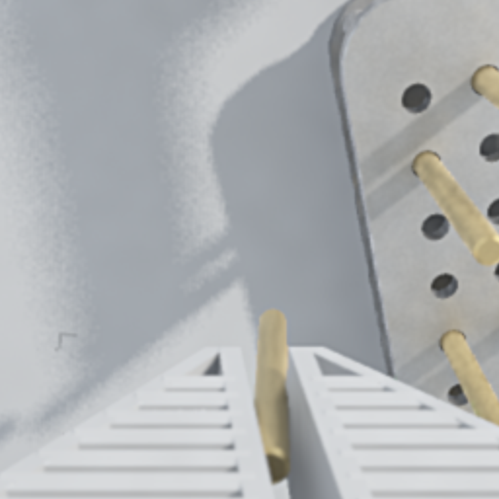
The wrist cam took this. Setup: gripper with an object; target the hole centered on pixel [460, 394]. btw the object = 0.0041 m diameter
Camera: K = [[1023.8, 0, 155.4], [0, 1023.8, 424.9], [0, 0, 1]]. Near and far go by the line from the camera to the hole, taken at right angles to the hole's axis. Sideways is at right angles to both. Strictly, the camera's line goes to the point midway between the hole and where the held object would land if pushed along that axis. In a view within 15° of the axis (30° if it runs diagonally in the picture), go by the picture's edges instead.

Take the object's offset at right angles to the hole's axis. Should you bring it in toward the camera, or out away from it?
Out away from it
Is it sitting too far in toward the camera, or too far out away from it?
Too far in toward the camera
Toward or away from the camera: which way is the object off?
Toward the camera
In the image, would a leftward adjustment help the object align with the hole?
No
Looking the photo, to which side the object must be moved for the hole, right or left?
Right
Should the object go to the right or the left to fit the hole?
It should go to the right.
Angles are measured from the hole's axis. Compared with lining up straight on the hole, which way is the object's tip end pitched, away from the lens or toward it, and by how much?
Away from the lens, 9°
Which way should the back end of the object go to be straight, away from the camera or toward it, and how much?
Away from the camera, 9 degrees.
